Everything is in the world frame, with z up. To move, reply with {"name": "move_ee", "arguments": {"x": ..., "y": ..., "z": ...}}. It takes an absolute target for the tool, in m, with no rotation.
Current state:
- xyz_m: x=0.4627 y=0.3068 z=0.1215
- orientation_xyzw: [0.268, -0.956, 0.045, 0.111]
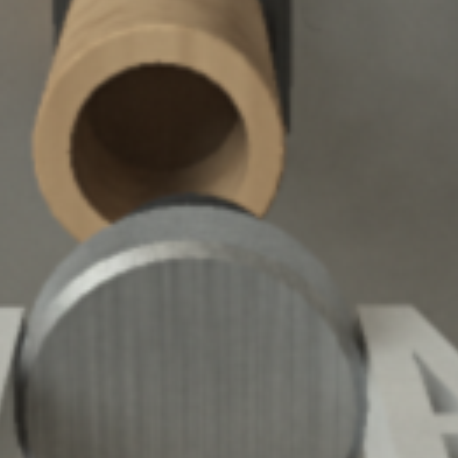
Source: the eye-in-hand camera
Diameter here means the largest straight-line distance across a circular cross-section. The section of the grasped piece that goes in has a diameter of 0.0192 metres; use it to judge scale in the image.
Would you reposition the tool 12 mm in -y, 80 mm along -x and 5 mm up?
{"name": "move_ee", "arguments": {"x": 0.3827, "y": 0.2948, "z": 0.1265}}
